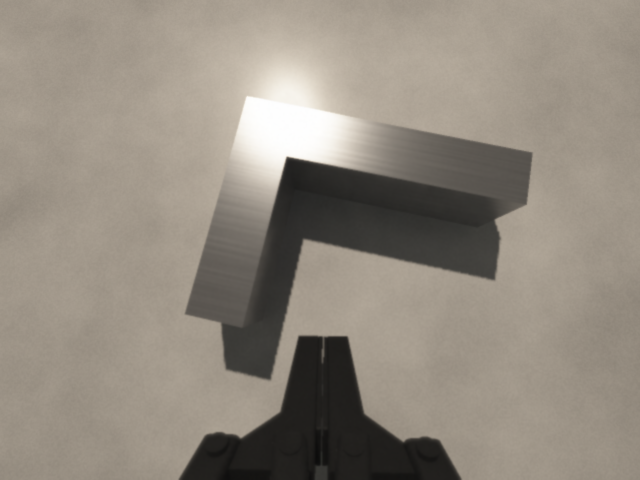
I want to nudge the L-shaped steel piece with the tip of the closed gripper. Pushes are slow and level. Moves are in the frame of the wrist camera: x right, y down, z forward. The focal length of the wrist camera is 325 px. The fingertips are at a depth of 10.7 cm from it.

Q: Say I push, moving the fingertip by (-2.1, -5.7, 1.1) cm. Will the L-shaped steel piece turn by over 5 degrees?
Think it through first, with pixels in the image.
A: The push goes from (323, 351) to (266, 182).
In the image, it goes mostly up.
The center of mass is at (329, 194).
The push's line passes left of the center of mass.
Pushing up, left of the center of mass, turns it clockwise.
Answer: Yes.

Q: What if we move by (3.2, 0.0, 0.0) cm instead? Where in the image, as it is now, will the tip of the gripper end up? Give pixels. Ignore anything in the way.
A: (419, 351)

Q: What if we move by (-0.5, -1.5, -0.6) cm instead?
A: (307, 311)

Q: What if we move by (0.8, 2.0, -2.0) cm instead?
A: (353, 452)

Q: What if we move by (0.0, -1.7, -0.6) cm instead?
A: (323, 302)
